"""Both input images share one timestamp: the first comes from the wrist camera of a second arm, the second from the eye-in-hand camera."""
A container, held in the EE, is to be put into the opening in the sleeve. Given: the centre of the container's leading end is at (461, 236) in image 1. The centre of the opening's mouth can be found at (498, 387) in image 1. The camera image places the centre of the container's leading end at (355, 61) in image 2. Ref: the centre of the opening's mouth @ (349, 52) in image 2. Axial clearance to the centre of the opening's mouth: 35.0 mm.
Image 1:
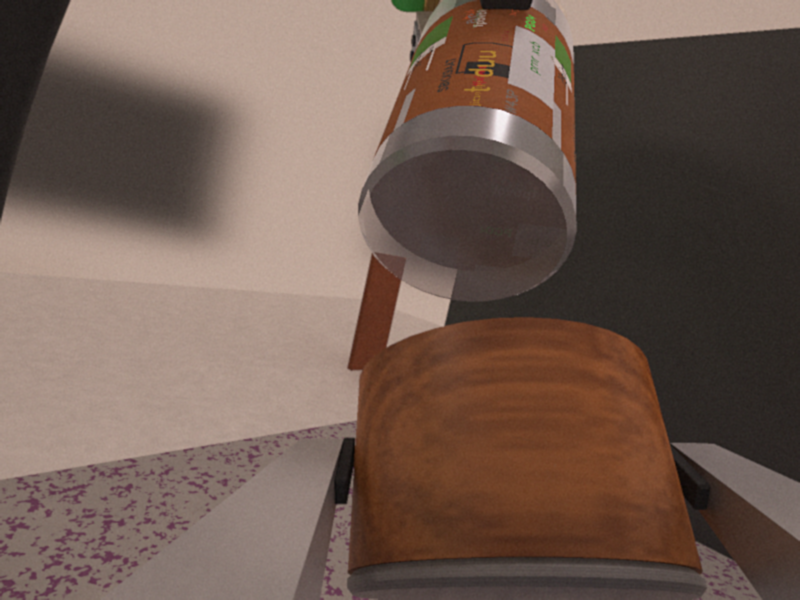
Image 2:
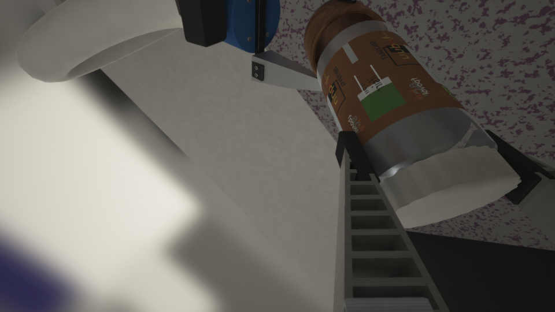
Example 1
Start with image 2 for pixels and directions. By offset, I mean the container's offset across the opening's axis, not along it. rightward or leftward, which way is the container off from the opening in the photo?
leftward
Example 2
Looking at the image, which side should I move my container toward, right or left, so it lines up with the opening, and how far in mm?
Right, 8 mm
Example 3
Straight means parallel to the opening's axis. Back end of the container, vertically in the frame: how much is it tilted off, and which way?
11°, down
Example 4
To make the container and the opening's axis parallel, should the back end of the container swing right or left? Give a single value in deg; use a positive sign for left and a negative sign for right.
6
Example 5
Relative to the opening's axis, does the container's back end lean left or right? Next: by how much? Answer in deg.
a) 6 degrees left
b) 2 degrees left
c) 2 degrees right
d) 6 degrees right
d
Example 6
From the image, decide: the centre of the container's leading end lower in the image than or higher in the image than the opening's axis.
higher
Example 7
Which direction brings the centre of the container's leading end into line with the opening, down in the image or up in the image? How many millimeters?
down, 8 mm
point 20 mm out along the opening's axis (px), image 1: (490, 308)
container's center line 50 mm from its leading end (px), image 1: (482, 121)
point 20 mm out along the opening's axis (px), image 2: (357, 63)
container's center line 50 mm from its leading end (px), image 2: (389, 116)
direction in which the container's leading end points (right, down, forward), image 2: [-0.17, -0.81, 0.56]
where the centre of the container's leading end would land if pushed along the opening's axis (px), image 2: (341, 42)
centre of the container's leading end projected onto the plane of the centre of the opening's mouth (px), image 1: (470, 370)
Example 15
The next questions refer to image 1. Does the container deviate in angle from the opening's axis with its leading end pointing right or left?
left
